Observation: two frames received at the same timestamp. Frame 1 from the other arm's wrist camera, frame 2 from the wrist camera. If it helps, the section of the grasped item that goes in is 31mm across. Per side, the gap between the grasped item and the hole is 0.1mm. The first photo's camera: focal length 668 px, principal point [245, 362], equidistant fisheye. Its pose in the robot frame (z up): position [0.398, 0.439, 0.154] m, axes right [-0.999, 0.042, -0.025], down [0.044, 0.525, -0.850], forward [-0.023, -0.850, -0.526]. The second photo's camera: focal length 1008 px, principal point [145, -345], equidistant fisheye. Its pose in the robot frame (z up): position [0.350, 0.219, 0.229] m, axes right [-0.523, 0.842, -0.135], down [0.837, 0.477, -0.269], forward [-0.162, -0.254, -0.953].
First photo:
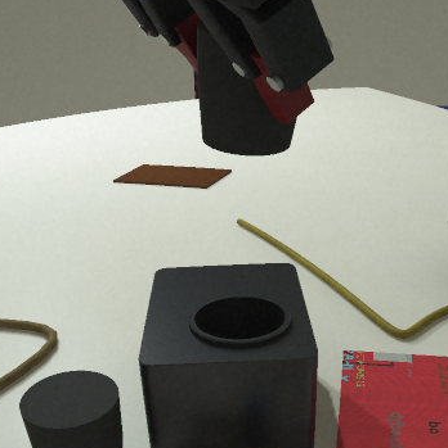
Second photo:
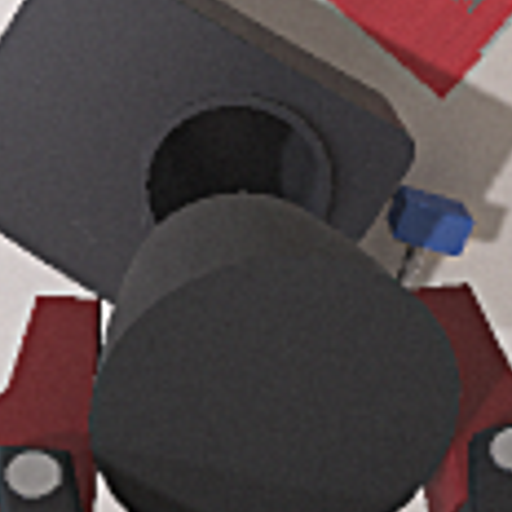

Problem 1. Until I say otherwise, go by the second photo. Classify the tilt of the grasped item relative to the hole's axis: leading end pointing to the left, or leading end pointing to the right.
Left
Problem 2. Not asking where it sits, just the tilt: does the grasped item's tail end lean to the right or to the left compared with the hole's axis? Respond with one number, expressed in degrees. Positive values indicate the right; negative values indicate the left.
9
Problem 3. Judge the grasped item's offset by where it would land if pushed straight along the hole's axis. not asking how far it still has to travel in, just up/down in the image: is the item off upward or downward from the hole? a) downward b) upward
b
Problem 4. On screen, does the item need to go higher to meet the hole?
No
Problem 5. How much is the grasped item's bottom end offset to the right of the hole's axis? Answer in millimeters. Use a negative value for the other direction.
4
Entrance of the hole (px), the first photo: [239, 316]
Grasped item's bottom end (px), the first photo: [246, 140]
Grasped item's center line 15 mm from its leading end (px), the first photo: [249, 93]
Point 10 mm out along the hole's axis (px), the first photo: [239, 290]
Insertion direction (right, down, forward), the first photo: [0.03, 0.85, 0.53]
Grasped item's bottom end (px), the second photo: [237, 295]
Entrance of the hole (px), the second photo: [233, 188]
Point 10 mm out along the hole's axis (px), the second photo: [230, 202]
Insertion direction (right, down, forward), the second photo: [0.14, 0.27, 0.95]
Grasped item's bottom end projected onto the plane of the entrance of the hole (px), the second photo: [254, 177]
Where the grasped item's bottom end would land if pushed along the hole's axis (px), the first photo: [251, 319]
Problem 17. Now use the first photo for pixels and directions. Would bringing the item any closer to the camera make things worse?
Yes
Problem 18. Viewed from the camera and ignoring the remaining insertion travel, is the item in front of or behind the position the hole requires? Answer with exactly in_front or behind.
in_front
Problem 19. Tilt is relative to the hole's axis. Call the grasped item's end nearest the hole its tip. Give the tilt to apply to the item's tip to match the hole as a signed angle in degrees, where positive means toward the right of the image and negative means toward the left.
+5°
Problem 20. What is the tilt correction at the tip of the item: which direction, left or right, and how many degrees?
Right, 5°
